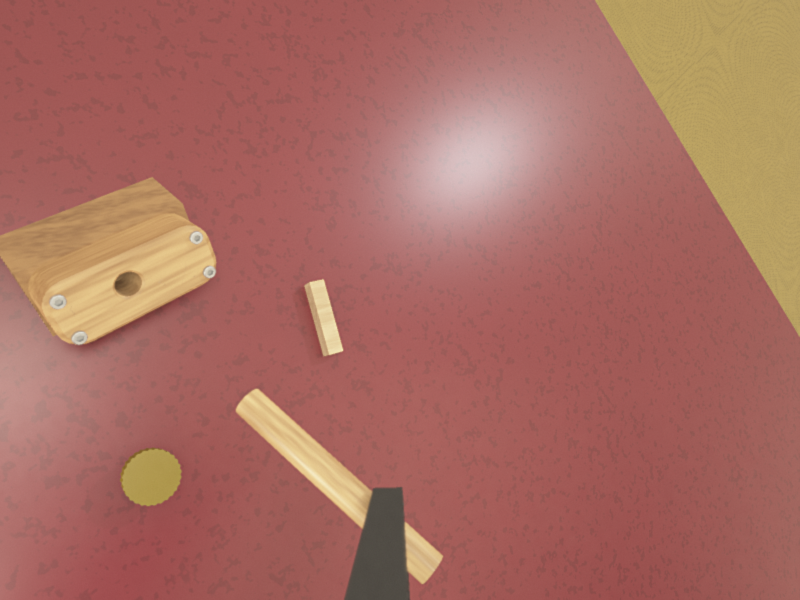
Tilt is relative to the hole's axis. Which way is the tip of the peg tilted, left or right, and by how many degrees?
Left, 13 degrees
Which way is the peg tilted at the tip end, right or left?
Left
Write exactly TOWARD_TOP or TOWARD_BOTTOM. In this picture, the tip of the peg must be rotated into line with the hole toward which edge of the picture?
TOWARD_BOTTOM
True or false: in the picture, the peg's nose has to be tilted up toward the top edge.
False
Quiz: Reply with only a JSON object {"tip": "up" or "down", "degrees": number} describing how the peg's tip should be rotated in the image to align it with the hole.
{"tip": "down", "degrees": 25}
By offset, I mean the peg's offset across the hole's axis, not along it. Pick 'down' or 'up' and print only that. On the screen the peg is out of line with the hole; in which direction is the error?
down
